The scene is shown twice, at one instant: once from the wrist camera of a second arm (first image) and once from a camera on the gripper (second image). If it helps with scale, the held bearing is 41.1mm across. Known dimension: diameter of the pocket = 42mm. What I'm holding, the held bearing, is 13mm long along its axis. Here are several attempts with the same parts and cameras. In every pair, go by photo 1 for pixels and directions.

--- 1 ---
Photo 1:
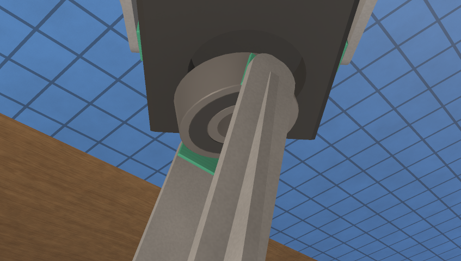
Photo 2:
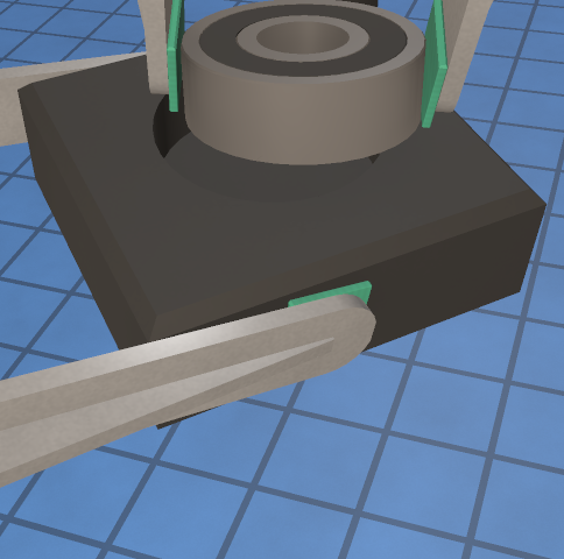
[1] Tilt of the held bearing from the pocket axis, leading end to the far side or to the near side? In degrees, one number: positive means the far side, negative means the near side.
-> -5
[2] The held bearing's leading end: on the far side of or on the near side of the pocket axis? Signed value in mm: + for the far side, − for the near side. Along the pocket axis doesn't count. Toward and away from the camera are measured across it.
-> 3.6
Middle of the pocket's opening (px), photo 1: (246, 77)

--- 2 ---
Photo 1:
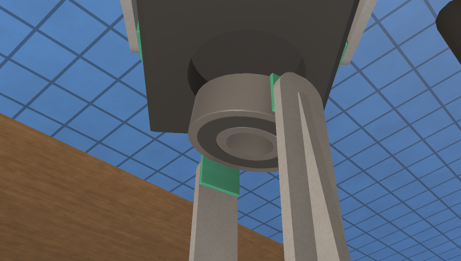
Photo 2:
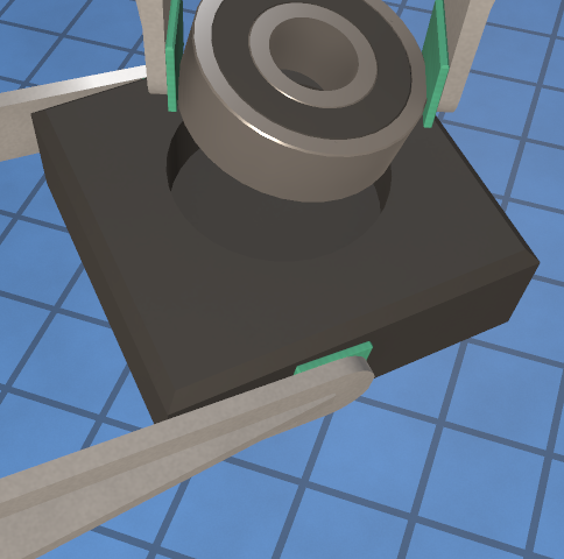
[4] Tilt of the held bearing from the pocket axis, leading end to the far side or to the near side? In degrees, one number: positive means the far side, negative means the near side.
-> -10
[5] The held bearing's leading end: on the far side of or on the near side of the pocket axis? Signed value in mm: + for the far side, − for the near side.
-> 2.9
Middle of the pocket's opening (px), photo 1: (246, 77)

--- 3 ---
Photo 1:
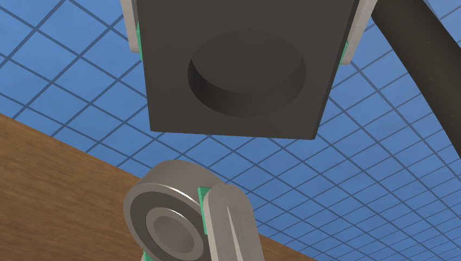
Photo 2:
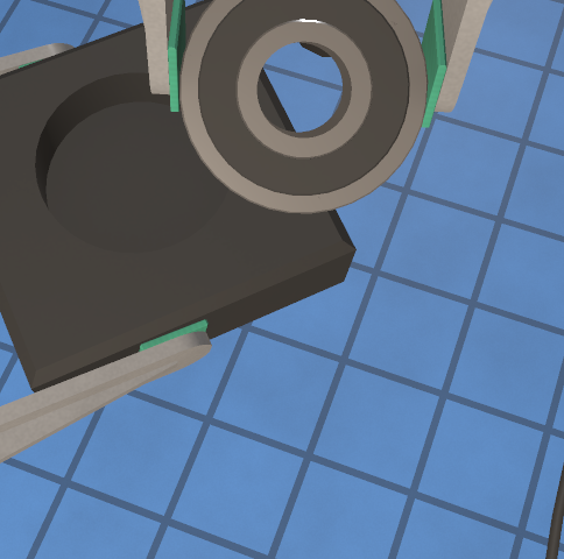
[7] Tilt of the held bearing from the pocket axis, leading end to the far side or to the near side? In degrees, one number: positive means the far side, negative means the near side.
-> 15
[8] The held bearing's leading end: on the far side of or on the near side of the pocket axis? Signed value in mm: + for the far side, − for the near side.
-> 27.8
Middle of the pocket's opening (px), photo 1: (246, 77)

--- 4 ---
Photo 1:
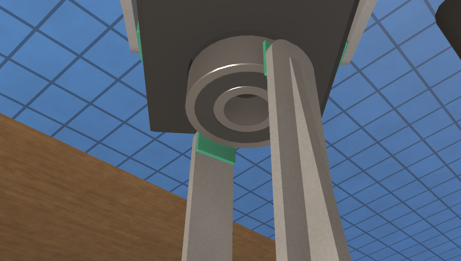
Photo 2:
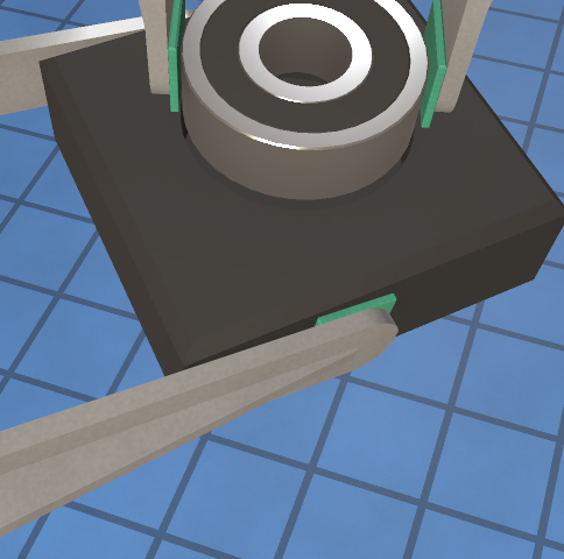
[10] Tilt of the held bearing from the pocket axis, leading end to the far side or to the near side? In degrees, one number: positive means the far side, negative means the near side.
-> 0
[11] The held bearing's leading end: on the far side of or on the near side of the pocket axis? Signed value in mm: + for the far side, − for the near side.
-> 0.0
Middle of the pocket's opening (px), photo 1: (246, 77)

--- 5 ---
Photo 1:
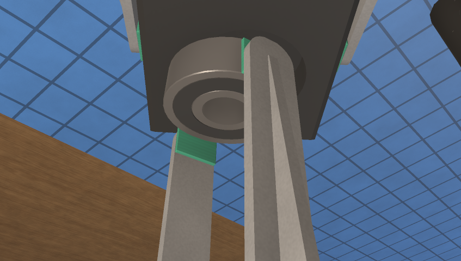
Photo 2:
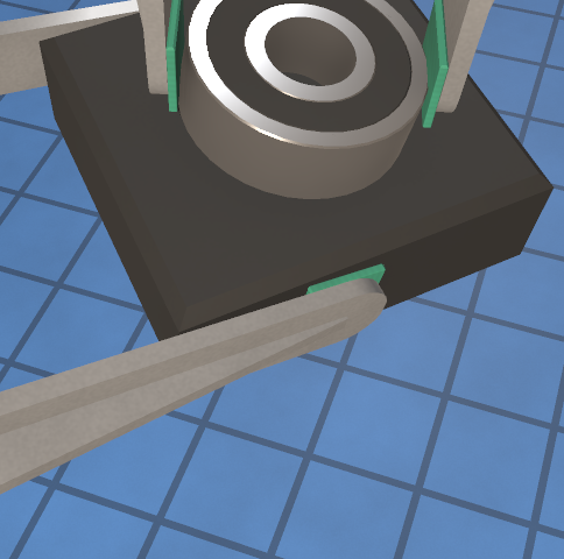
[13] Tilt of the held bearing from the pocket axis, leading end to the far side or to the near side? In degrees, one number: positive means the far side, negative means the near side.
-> -8
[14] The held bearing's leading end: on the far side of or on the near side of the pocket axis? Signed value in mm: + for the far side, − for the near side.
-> -3.4
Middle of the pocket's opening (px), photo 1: (246, 77)

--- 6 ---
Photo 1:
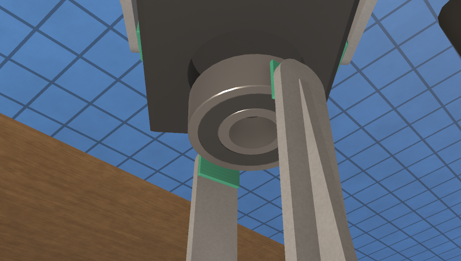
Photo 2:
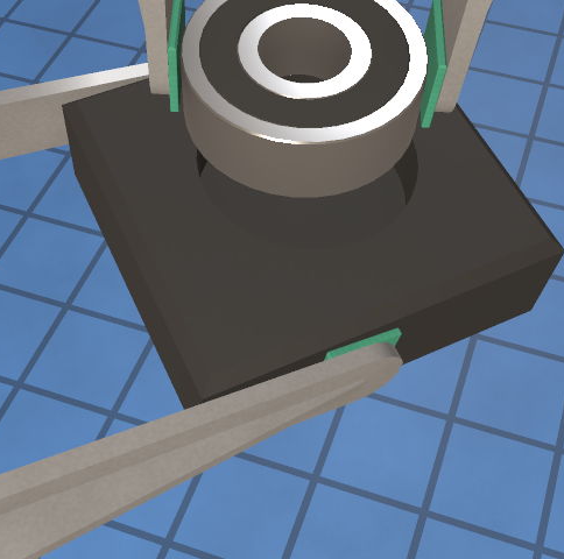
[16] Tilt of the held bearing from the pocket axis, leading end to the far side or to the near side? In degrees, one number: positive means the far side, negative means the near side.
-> 0
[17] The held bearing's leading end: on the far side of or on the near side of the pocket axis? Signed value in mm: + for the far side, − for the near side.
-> -2.1
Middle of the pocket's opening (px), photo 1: (246, 77)
